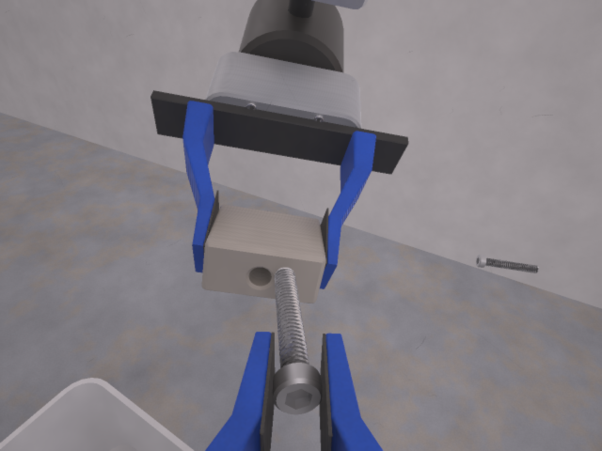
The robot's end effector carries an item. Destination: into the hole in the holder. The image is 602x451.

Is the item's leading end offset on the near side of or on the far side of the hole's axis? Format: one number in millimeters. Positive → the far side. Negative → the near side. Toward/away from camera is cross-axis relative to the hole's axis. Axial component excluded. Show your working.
Tip at [284, 275], hole at [260, 278]
Gap along the axis ≈ 4.4 mm
Pushed straight in, it lands at [284, 269]
Its miss has a component of 10.7 px to the near side
Scale that way ≈ 2.18 px/mm
Offset = 10.7 / 2.18 = 4.9 mm
Answer: -4.9
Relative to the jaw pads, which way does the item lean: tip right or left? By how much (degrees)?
left, 6°
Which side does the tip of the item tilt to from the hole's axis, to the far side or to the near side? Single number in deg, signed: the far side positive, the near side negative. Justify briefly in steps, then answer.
If it were straight, the item would be seen about 34° from end-on
It's seen about 33° from end-on
Its back end leans 34 - 33 = 1° to the near side, so its tip points to the far side
Answer: 1
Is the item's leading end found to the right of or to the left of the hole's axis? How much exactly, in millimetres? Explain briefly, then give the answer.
Tip at [284, 275], hole at [260, 278]
Gap along the axis ≈ 4.4 mm
Pushed straight in, it lands at [284, 269]
Its miss has a component of 24.1 px right
Scale that way ≈ 2.61 px/mm
Offset = 24.1 / 2.61 = 9.2 mm
Answer: right, 9.2 mm
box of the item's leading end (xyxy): [274, 266, 295, 284]
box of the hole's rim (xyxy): [248, 268, 271, 287]
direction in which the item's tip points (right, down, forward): [-0.10, -0.43, 0.90]
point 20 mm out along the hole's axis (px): [255, 312]
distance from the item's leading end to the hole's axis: 10.4 mm
